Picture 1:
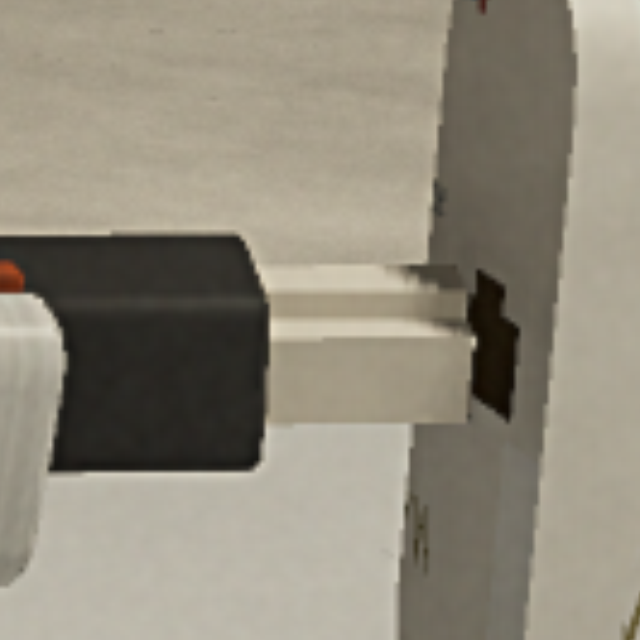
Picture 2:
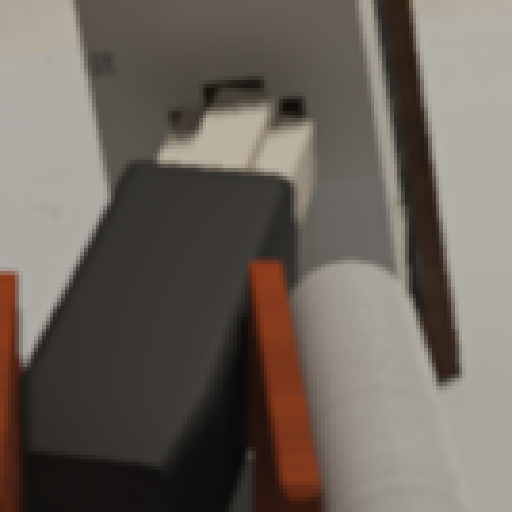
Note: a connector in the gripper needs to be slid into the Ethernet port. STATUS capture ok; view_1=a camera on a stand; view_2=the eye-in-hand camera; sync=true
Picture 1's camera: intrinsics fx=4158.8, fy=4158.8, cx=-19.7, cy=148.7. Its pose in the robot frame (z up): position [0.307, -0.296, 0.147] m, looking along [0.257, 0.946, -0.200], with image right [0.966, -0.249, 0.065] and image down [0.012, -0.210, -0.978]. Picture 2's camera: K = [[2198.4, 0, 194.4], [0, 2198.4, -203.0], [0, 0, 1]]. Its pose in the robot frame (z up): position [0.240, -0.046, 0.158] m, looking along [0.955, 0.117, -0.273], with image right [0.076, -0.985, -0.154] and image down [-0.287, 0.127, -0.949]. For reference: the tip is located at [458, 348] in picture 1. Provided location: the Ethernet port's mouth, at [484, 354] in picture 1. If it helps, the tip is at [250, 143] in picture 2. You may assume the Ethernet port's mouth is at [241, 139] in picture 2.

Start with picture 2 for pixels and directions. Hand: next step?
Swing the connector's back end 8° right and 6° towards the camera, pivoting on its tip. Twist it 8° counterclockwise, as seen from its back end. Move the connector 0.8 mm left and 0.9 mm away from the camera. Then slide it straight in.
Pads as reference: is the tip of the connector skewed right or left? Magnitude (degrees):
Right, 16°
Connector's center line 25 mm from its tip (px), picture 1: [113, 352]
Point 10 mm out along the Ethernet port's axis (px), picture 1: [354, 354]
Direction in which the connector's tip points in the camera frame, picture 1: [1.00, -0.01, 0.09]
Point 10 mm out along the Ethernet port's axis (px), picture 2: [234, 190]
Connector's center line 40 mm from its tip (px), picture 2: [135, 420]
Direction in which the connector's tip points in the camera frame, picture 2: [0.23, -0.36, 0.91]
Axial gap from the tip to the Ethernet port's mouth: 2.5 mm
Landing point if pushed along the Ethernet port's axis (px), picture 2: [251, 131]
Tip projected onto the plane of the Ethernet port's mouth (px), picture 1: [490, 348]
